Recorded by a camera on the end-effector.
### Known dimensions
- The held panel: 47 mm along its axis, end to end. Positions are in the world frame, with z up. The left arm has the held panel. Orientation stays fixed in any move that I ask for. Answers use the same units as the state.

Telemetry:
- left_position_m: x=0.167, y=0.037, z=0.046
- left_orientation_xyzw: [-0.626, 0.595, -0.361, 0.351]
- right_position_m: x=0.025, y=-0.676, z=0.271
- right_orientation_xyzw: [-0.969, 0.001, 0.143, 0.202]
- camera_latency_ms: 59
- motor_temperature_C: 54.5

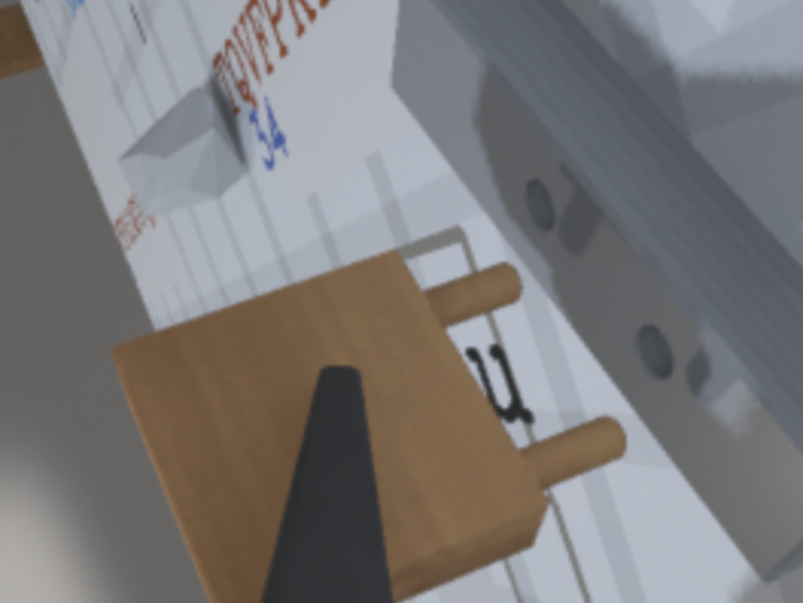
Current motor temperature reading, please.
54.5 C
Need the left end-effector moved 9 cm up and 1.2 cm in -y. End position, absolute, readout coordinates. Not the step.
x=0.167, y=0.025, z=0.136
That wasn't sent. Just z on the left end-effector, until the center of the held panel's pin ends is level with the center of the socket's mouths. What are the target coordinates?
x=0.167, y=0.037, z=0.039
